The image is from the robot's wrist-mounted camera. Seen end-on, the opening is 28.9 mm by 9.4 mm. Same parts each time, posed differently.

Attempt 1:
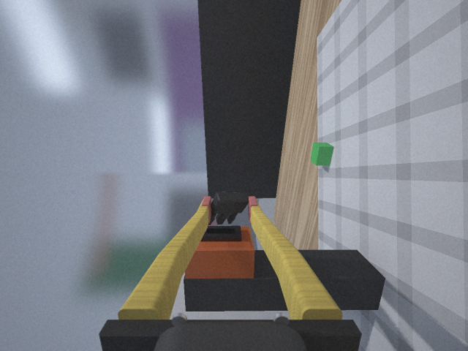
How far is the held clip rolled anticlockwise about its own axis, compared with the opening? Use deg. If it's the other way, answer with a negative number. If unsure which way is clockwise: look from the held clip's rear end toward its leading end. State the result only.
22
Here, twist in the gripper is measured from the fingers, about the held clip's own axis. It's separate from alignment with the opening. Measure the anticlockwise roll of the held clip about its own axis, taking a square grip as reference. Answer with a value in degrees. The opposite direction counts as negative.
17
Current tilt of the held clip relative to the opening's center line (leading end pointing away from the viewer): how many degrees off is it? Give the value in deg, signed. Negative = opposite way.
28
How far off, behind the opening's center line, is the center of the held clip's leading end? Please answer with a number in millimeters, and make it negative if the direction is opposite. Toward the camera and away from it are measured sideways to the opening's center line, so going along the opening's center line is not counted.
-1
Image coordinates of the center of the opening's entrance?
(221, 230)
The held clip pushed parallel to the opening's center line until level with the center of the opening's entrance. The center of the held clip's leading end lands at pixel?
(218, 231)
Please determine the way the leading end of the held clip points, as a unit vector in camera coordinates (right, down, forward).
[-0.37, 0.70, 0.61]

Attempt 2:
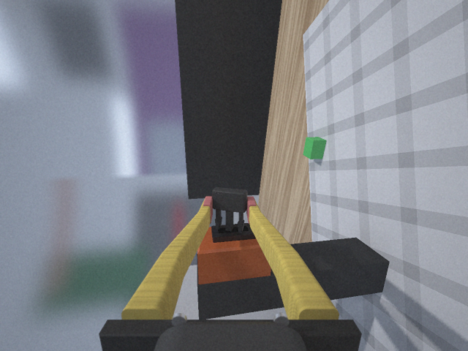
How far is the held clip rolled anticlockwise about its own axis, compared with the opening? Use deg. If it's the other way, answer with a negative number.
-26
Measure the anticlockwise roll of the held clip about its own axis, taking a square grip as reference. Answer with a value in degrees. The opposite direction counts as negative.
-17
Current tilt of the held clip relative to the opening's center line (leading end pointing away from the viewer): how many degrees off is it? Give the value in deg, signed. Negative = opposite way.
0
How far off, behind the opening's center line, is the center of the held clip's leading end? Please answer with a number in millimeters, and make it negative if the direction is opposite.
-1
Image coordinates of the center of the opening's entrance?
(233, 229)
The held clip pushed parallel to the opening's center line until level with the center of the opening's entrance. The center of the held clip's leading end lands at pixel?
(229, 229)
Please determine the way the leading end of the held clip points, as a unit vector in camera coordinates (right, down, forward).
[0.00, 0.97, 0.25]
